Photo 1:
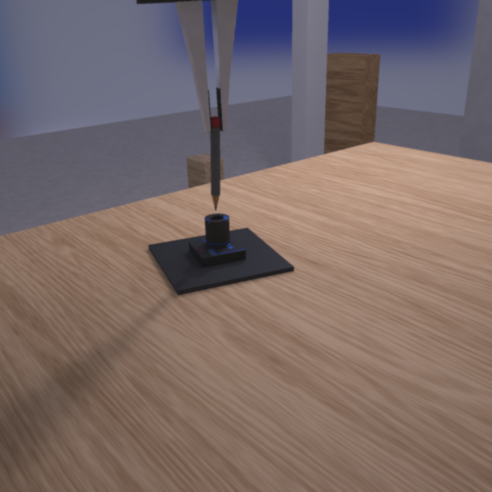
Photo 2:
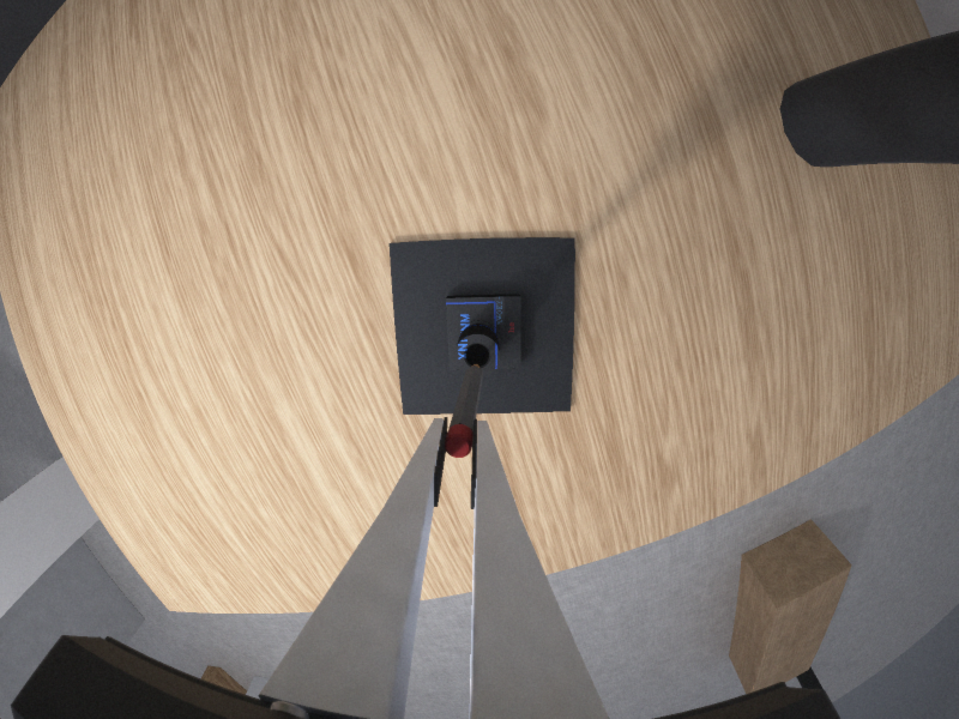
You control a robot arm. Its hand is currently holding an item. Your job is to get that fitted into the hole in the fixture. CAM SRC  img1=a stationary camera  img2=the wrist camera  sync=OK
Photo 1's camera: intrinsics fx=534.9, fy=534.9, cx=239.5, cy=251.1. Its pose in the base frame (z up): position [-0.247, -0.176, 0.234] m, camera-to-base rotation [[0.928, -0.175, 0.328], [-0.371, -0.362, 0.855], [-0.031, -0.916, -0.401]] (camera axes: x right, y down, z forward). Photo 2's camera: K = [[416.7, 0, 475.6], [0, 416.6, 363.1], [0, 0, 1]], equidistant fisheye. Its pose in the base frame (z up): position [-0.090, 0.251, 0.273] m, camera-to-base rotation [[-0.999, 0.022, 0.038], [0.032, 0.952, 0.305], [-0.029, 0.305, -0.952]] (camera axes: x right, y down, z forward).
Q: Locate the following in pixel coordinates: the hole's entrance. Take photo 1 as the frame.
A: (216, 217)
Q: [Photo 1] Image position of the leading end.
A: (215, 210)
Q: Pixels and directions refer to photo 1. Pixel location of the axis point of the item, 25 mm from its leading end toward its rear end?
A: (215, 187)
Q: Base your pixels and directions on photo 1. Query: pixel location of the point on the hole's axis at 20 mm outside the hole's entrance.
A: (215, 199)
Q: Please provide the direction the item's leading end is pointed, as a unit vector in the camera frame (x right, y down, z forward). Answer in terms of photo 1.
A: [-0.01, 0.92, 0.39]
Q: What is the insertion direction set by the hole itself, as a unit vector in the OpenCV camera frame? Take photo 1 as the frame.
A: [0.03, 0.92, 0.40]
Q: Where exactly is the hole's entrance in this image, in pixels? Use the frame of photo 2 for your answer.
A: (477, 356)
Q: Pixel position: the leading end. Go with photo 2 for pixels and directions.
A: (476, 364)
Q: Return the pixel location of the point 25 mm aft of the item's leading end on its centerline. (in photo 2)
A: (473, 379)
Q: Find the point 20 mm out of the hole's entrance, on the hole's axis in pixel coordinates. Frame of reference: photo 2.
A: (476, 366)
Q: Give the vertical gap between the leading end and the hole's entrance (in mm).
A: 7
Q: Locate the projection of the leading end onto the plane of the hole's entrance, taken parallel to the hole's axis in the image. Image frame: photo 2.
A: (477, 360)
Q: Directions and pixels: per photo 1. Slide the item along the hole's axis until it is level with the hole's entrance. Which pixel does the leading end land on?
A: (216, 216)
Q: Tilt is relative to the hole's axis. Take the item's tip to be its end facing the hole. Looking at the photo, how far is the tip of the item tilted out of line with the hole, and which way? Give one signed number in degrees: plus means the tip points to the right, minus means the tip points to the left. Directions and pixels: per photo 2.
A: 2°
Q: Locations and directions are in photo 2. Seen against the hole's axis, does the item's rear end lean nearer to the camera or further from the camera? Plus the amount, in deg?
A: 0°
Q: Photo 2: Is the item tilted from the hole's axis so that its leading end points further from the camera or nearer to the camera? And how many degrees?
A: 0°
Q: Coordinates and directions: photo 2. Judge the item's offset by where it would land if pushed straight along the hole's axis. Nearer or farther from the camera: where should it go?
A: nearer
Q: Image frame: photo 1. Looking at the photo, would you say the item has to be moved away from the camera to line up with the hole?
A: No
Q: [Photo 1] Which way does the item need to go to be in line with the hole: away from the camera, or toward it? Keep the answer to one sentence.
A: It needs to go toward the camera.
